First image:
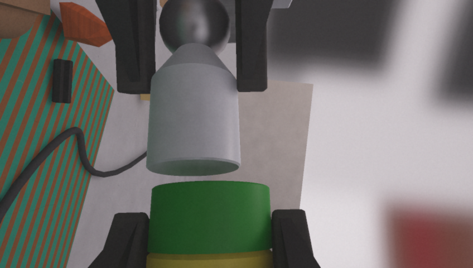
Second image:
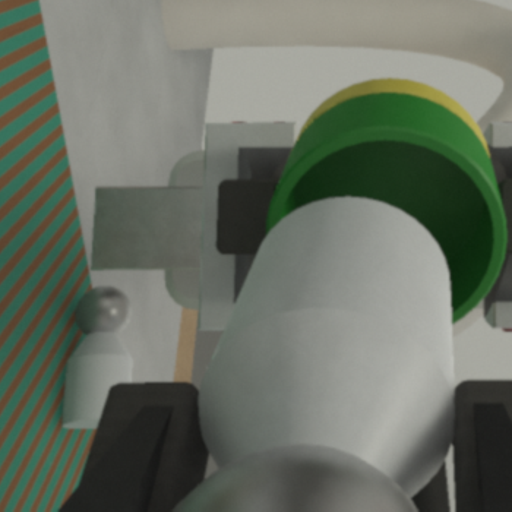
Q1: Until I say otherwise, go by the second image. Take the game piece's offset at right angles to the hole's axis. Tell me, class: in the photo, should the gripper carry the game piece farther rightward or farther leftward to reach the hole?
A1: It should carry it farther rightward.

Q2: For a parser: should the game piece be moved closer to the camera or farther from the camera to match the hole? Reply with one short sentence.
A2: It should be moved closer to the camera.

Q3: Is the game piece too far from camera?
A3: Yes

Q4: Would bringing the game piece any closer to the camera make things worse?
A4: No
